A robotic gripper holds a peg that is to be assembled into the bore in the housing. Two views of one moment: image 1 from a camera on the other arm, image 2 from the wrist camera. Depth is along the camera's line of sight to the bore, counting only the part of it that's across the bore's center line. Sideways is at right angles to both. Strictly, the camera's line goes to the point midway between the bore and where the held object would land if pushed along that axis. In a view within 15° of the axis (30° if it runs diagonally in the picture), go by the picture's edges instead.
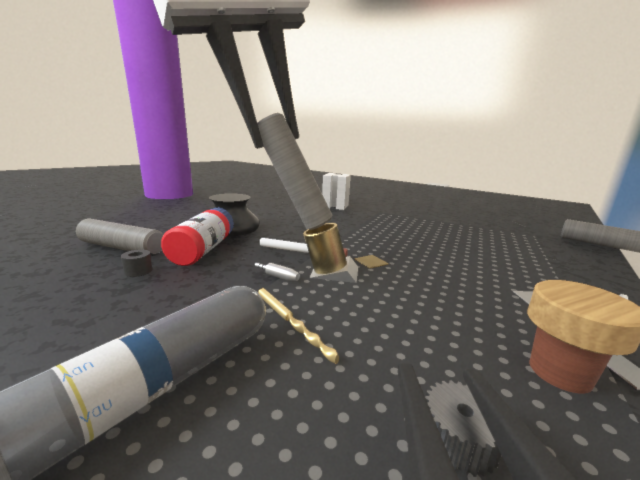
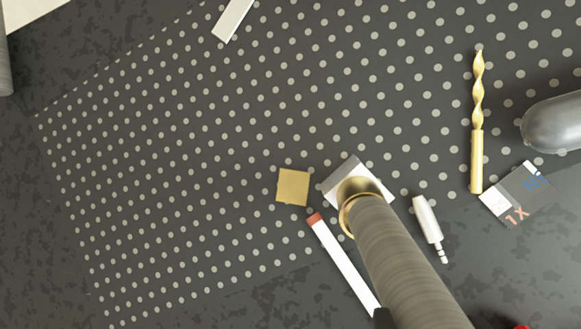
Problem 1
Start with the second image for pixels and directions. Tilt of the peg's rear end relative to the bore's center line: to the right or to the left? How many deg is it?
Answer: 5° right
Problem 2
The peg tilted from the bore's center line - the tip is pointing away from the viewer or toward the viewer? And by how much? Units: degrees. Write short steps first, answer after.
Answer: If it were straight, the peg would be seen about 23° from end-on
It's seen about 34° from end-on
Its rear end leans 34 - 23 = 11° away from the viewer, so its tip points toward the viewer
Answer: 11° toward
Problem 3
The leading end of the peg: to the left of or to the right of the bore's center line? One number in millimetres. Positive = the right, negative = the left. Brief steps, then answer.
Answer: Tip at (368, 214), bore at (365, 218)
Gap along the axis ≈ 4.7 mm
Pushed straight in, it lands at (367, 211)
Its miss has a component of 3.5 px to the right
Scale that way ≈ 1.91 px/mm
Offset = 3.5 / 1.91 = 1.8 mm
Answer: 1.8
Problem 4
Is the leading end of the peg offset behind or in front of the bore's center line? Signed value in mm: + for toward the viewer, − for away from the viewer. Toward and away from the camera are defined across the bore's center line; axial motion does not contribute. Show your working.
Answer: The second image: tip at (368, 214), bore at (365, 218)
The first image: tip at (320, 223), bore at (320, 228)
Let g be the gap along the axis, d the offset away from the second image's camera, and s the offset to the right in the second image
s ≈ 1.8 mm
In the second image it looks -1.2 mm out along the axis: 0.4 g + 0.92 d - 0.01 s = -1.2
In the first image it looks 3.7 mm out along the axis: 0.97 g + 0.14 d - 0.18 s = 3.7
Solving: g = 4.6 mm, d = -3.3 mm
Answer: 3.3
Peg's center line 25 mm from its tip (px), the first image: (306, 195)
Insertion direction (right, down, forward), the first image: [0.26, 0.93, 0.27]
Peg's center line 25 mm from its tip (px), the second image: (383, 242)
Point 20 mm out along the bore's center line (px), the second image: (371, 234)
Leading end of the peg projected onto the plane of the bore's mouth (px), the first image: (322, 229)
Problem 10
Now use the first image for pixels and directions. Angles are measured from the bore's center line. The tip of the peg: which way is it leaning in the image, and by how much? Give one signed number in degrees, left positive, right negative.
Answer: -11°
